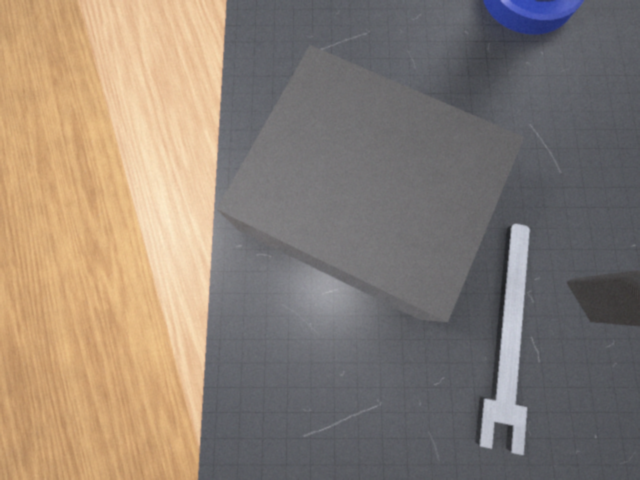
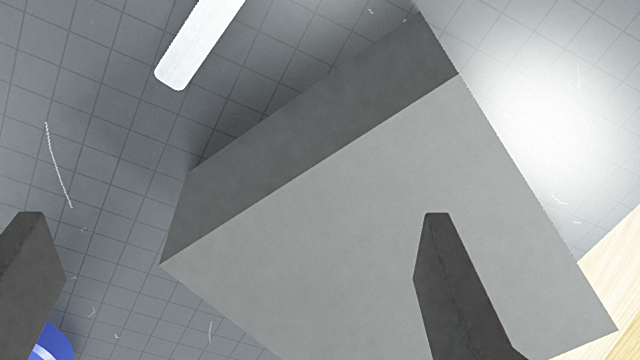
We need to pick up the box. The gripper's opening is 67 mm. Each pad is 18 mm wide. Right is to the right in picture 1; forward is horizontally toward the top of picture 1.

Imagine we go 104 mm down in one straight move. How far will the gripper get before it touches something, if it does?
All the way
